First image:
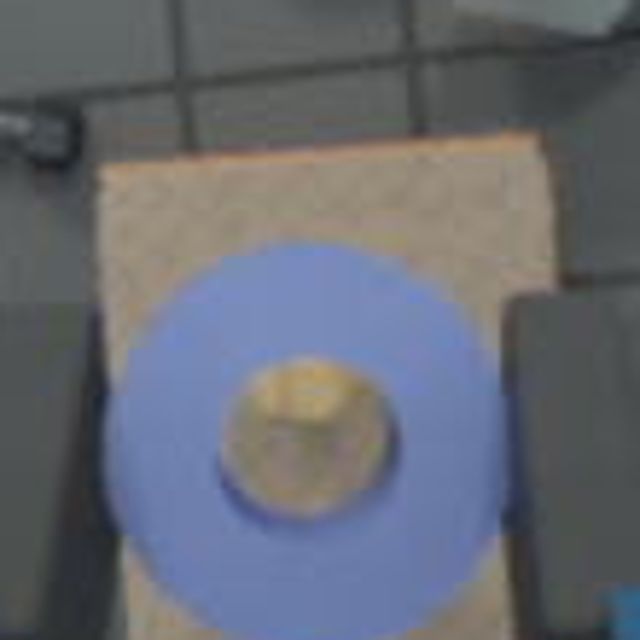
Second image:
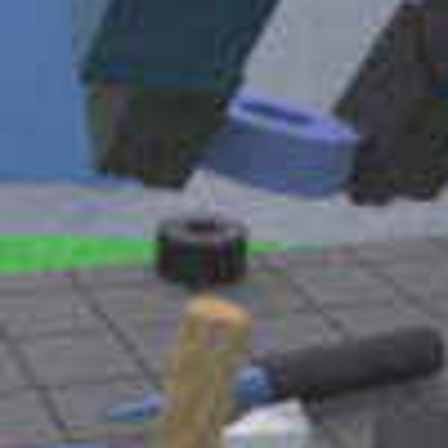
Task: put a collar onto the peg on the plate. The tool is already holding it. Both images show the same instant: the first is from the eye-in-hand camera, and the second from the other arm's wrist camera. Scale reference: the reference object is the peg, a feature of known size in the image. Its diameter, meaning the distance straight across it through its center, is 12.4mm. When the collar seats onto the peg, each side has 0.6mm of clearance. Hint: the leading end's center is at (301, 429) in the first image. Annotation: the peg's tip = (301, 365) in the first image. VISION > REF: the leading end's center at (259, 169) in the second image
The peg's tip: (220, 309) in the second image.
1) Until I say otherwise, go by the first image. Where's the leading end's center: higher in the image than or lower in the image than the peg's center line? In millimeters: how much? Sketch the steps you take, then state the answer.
Leading end at (301, 429), peg at (301, 365)
Gap along the axis ≈ 27.0 mm
Pushed straight on, it lands at (301, 383)
Its miss has a component of 18.8 px toward the bottom of the picture
Scale that way ≈ 10.45 px/mm
Offset = 18.8 / 10.45 = 1.8 mm
Answer: Lower, 1.8 mm
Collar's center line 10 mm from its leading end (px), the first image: (307, 451)
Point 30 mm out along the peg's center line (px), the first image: (301, 412)
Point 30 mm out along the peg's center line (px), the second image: (260, 149)
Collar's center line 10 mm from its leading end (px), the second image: (276, 113)
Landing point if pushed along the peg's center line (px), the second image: (223, 313)

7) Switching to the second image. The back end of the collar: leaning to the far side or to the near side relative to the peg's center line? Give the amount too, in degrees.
Far side, 1°

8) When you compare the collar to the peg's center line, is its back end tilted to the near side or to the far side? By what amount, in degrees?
Far side, 1°
